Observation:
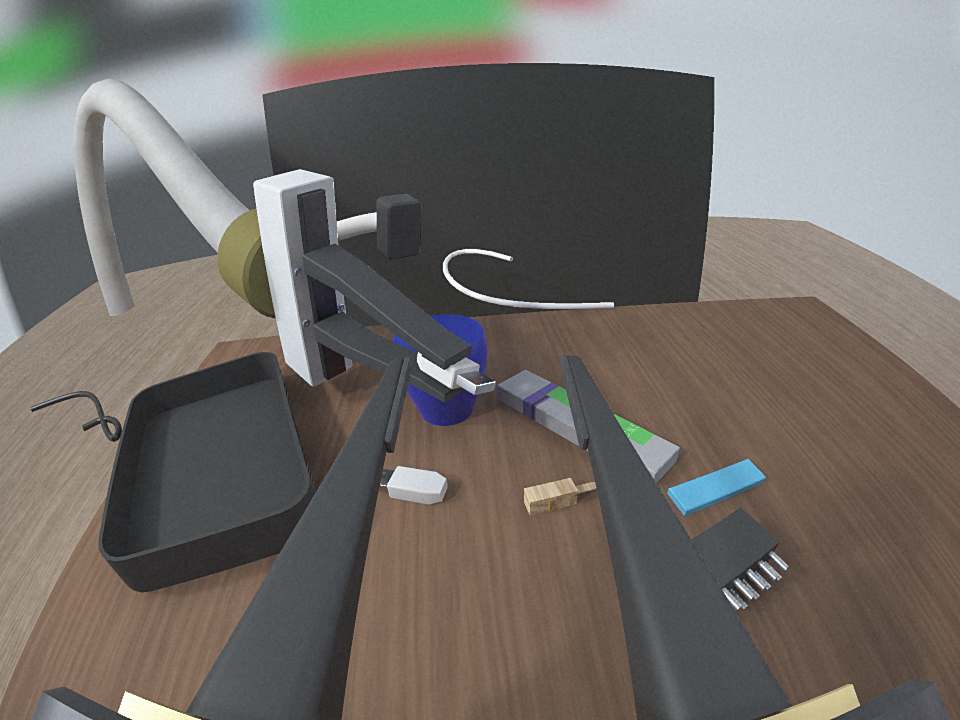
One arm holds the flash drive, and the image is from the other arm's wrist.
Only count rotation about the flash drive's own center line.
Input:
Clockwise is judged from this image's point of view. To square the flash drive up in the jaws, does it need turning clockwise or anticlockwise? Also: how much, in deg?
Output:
Anticlockwise, 17.3 degrees
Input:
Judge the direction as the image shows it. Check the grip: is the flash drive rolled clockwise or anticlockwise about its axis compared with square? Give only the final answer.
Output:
Clockwise
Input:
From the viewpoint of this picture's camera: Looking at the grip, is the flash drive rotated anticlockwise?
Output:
No
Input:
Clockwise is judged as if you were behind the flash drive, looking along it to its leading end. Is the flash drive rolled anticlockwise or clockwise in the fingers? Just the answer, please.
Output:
Anticlockwise
